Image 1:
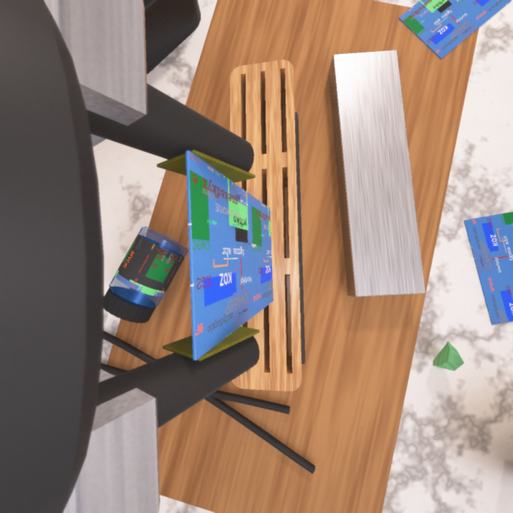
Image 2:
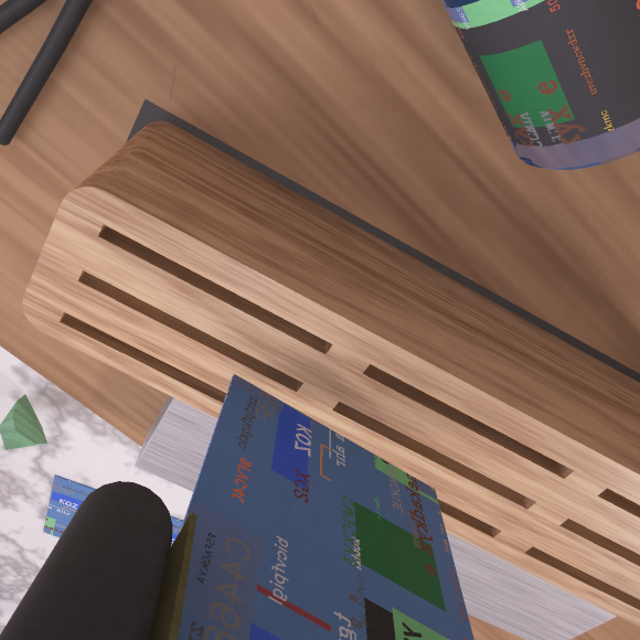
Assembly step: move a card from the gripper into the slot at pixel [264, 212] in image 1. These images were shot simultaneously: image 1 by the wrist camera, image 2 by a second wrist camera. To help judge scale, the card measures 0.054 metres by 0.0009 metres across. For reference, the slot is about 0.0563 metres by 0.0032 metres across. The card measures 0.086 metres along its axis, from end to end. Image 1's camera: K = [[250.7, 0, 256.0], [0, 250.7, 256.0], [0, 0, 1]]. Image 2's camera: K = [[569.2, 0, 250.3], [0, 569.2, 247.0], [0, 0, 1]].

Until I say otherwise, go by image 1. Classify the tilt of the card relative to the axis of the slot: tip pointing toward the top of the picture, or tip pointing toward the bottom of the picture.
Up
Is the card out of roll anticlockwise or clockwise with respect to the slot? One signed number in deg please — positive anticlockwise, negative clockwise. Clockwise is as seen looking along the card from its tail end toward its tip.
0
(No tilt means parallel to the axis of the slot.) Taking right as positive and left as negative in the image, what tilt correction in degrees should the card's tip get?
-8°
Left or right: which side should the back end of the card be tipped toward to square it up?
Right
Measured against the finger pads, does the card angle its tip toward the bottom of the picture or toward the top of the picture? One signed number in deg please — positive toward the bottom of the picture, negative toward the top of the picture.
0
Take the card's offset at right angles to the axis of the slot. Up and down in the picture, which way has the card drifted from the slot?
Down
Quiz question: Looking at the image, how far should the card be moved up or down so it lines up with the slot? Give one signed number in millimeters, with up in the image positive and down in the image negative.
+26 mm
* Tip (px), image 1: (271, 254)
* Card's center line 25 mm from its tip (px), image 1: (258, 254)
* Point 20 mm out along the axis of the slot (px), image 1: (260, 203)
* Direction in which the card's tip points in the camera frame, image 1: [0.30, -0.01, 0.95]
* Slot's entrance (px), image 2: (436, 456)
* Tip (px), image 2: (334, 432)
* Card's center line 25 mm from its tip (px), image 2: (334, 509)
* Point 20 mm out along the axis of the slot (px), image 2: (452, 530)
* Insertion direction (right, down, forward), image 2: [0.12, -0.44, 0.89]
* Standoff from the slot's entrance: 4 mm
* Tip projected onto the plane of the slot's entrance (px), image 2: (333, 419)
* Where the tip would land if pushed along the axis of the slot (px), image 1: (271, 255)
